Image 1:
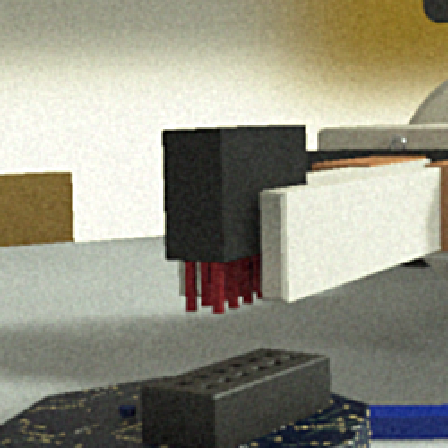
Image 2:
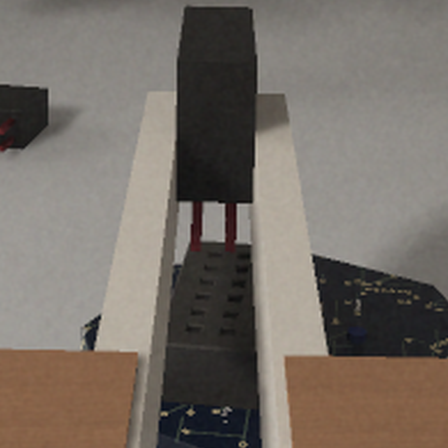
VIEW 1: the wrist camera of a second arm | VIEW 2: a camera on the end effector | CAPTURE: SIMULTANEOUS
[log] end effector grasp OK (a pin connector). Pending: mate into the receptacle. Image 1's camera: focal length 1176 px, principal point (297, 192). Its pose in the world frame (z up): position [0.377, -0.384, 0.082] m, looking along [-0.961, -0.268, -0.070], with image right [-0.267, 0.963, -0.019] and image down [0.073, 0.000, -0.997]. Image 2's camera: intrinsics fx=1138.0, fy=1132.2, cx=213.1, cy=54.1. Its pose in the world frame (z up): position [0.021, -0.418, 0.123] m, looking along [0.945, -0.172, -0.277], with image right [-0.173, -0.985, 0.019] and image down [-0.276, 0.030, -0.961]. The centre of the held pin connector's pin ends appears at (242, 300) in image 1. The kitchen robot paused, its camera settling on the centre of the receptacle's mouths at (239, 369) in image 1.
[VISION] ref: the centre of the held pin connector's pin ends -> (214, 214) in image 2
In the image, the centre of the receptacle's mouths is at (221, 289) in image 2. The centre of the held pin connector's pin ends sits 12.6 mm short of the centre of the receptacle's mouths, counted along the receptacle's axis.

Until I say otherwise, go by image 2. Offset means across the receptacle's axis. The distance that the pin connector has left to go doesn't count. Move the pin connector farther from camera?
No
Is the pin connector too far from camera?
Yes
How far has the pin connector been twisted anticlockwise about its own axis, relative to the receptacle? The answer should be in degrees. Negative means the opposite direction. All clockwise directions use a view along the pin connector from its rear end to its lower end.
7
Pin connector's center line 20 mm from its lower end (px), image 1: (239, 185)
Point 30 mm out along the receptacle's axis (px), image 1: (236, 200)
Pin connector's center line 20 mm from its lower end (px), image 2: (216, 94)
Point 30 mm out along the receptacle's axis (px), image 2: (225, 113)
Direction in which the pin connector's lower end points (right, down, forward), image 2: [-0.02, 0.96, 0.28]
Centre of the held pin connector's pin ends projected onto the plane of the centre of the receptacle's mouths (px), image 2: (212, 285)
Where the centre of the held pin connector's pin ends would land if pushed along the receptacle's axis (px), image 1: (243, 371)
